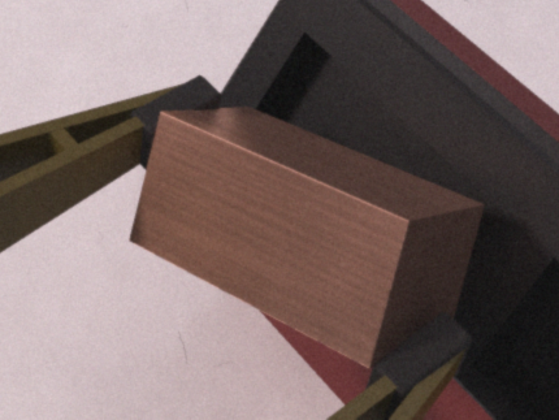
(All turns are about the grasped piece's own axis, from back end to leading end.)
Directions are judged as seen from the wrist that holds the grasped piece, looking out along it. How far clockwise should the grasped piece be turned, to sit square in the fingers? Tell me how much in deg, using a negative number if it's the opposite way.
19.7

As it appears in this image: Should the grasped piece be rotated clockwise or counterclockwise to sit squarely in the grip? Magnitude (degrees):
clockwise, 19.7°

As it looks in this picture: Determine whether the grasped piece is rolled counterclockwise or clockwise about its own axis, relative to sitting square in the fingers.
counterclockwise
